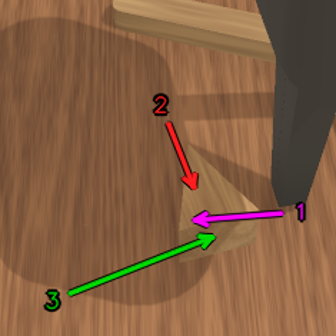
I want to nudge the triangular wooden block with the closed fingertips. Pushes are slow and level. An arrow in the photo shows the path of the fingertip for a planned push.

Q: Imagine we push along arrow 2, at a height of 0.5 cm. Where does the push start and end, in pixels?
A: From (168, 123) to (193, 187)

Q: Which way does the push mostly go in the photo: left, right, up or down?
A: down

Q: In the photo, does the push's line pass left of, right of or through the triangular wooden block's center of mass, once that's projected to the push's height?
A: Through it

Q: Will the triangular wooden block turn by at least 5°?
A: No
